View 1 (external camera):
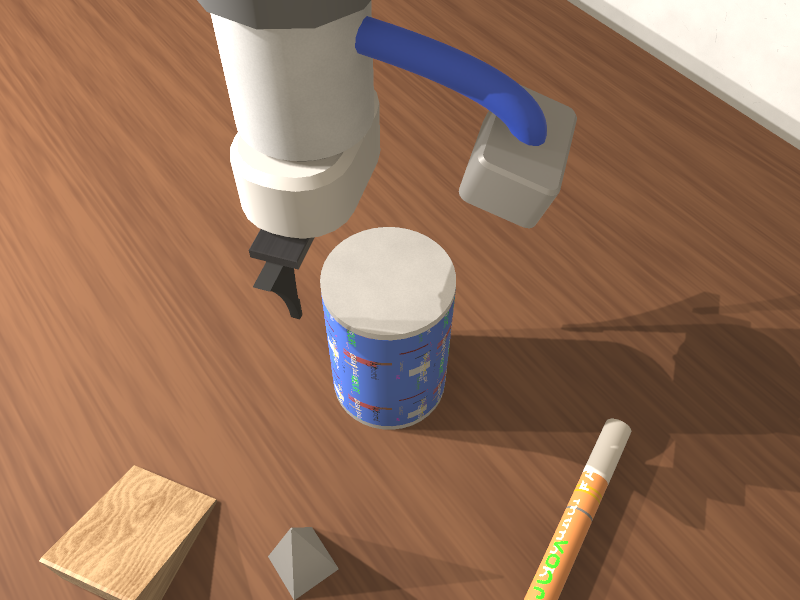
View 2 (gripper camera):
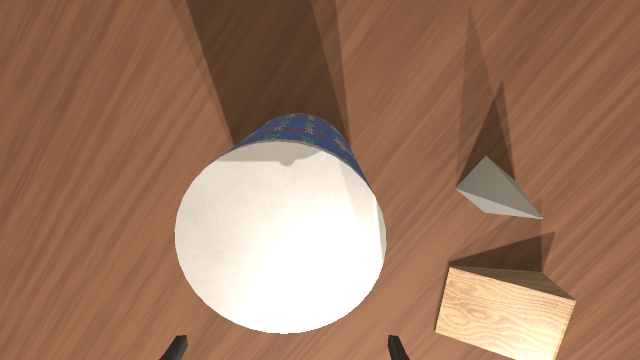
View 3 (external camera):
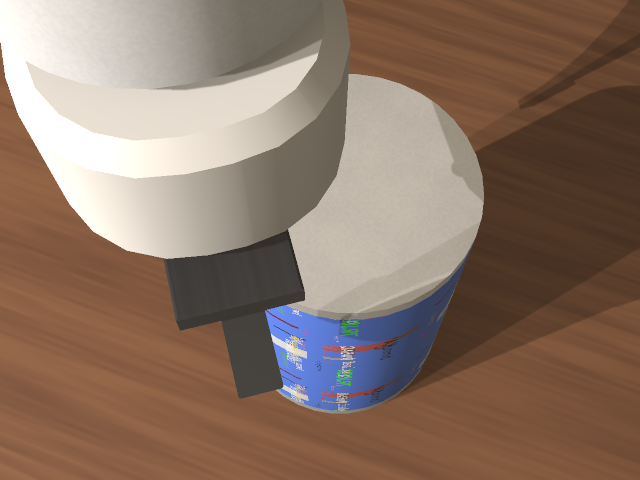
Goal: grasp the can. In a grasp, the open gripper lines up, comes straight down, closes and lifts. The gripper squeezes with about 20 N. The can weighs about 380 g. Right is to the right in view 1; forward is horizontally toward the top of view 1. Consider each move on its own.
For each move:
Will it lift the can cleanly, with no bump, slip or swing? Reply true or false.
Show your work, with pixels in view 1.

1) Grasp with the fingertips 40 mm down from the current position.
Open fingertips: (305, 354) and (350, 256)
Their height above the table: 74 mm
Way in: clear.
The fingers overlap it by 36 mm from their tips.
They meet a corner or a slope.
That's too steep for friction to hold.
Answer: false

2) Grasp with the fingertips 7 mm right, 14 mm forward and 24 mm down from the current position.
Open fingertips: (317, 318) and (361, 223)
Their height above the table: 90 mm
Way in: clear.
The fingers overlap it by 20 mm from their tips.
They meet a corner or a slope.
That's too steep for friction to hold.
Answer: false
